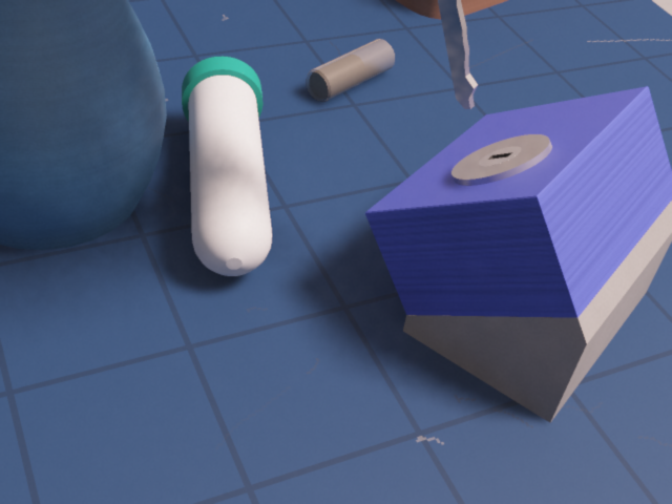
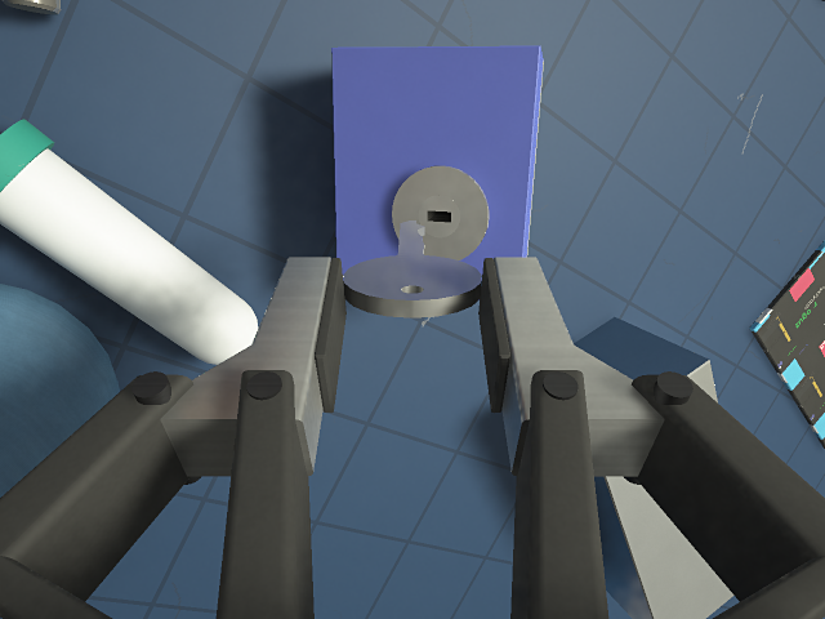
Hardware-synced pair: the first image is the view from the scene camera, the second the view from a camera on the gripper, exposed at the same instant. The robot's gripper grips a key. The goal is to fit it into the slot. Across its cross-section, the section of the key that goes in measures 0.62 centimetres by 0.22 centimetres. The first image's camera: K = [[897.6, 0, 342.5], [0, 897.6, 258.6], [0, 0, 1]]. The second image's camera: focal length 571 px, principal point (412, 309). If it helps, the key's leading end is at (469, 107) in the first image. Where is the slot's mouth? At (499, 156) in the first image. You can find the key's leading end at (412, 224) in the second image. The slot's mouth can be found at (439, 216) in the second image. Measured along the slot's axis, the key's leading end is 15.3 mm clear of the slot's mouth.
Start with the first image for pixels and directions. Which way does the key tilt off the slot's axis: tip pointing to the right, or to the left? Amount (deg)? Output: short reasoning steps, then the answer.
Tip at (469, 107)
20 mm back along its center line: (457, 38)
If it were straight, that would be at (445, 38)
The difference has a component of 11.4 px to the right
At about 3.86 px/mm, that's 11.4 / 3.86 = 3.0 mm
Its back end leans asin(3.0 / 20) = 9° that way, so its tip points to the left
=> left, 9°
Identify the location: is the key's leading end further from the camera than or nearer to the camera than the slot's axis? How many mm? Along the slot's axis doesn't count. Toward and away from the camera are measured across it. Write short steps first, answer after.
The first image: tip at (469, 107), slot at (499, 156)
The second image: tip at (412, 224), slot at (439, 216)
Let g be the gap along the axis, d the offset away from the first image's camera, and s the offset to the right in the first image
s ≈ -3.4 mm
In the first image it looks 15.4 mm out along the axis: 0.95 g + 0.3 d = 15.4
In the second image it looks -2.8 mm across the axis (down is positive): -1.0 d + 0.09 s = -2.8
Solving: g = 15.4 mm, d = 2.5 mm
=> further, 2.5 mm
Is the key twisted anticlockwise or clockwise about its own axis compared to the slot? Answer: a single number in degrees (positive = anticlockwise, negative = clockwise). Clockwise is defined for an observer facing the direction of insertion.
1
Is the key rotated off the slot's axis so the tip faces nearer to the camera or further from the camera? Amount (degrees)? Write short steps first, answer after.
If it were straight, the key would be seen about 76° from end-on
It's seen about 65° from end-on
Its back end leans 76 - 65 = 11° nearer to the camera, so its tip points further from the camera
=> further, 11°
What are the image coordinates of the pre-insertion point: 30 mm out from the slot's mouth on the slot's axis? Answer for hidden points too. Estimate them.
(464, 53)
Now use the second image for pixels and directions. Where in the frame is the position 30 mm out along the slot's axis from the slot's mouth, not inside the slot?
(415, 236)
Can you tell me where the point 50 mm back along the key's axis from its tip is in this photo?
(412, 291)
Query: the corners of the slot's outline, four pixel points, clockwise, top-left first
(427, 210), (451, 212), (451, 222), (427, 221)
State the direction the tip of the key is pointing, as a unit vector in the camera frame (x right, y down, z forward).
[0.00, -0.38, 0.92]
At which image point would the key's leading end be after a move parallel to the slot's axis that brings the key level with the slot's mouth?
(424, 215)
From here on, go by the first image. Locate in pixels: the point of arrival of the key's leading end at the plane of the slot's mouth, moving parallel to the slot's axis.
(487, 158)
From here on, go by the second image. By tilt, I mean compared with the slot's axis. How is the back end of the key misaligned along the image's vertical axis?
Tilted down
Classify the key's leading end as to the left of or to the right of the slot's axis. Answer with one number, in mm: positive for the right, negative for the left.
-4.2
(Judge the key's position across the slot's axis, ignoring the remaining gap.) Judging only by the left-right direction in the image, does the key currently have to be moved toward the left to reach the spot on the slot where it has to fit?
No
